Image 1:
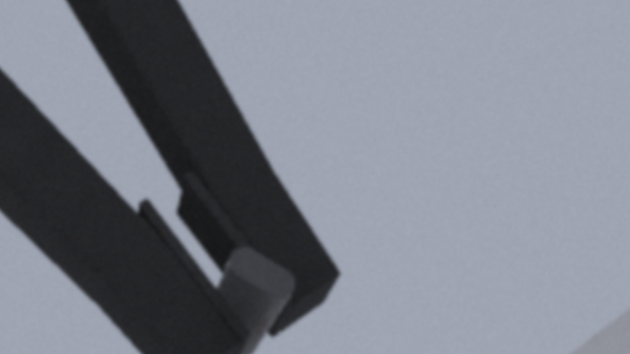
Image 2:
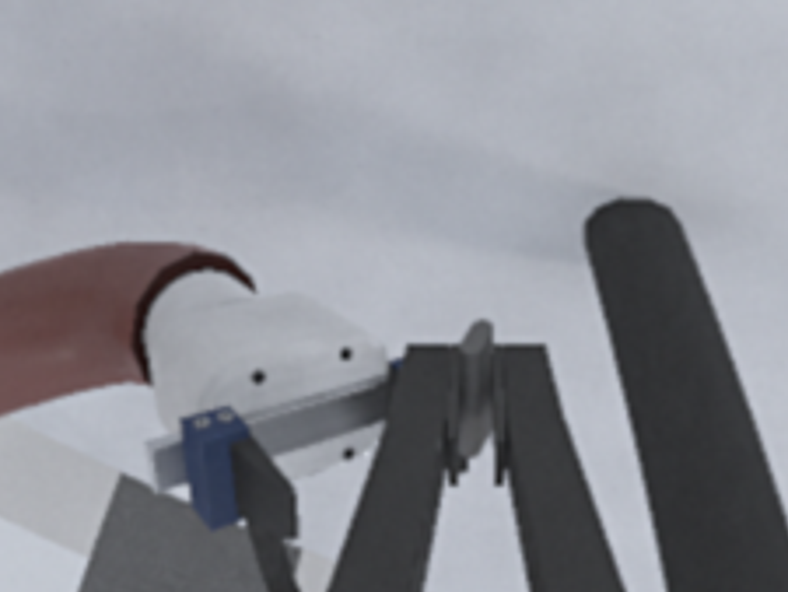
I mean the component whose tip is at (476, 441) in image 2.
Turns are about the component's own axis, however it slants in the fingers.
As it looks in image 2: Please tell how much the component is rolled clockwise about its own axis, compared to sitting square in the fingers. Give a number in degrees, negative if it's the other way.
22.5

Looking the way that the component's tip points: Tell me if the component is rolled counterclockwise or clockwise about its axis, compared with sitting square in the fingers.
clockwise

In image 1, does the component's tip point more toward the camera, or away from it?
toward

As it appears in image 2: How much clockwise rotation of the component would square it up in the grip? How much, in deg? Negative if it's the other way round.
-22.5
